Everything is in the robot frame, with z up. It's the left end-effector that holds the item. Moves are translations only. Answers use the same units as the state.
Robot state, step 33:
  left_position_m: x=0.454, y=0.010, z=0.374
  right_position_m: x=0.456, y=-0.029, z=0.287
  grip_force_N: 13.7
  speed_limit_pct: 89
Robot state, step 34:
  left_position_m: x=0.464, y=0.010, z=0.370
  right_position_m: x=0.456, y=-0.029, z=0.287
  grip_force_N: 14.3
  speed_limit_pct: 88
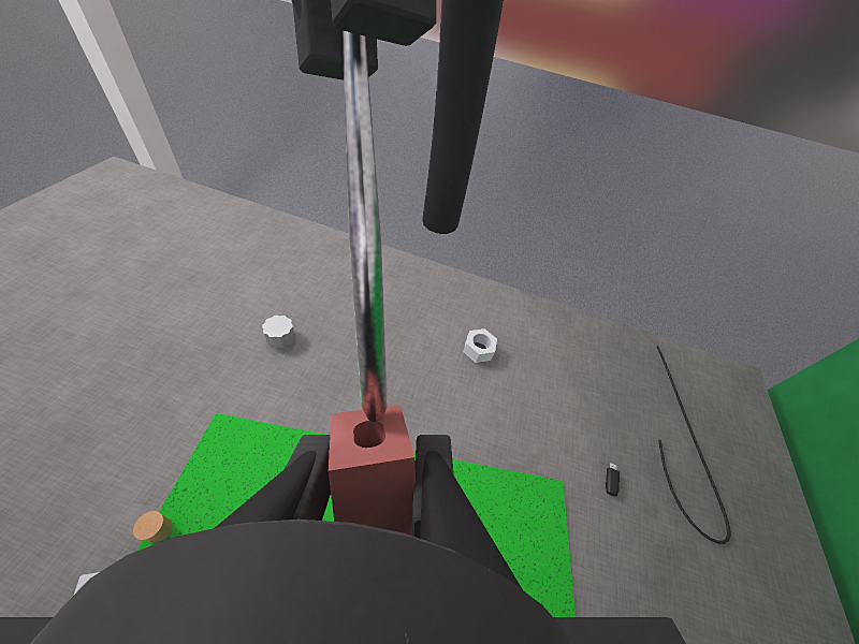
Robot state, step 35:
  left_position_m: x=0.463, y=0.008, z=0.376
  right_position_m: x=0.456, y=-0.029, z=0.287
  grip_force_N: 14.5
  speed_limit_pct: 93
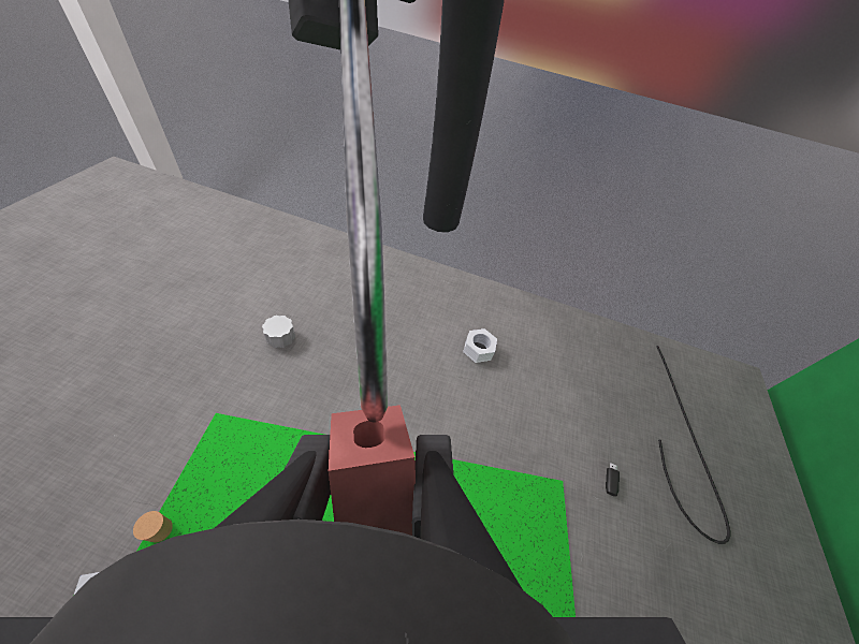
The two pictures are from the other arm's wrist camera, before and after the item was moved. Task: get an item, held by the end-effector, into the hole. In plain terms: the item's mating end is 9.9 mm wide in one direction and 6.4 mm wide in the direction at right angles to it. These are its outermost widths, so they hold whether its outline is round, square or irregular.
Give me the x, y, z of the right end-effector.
x=0.456, y=-0.029, z=0.287
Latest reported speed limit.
93%
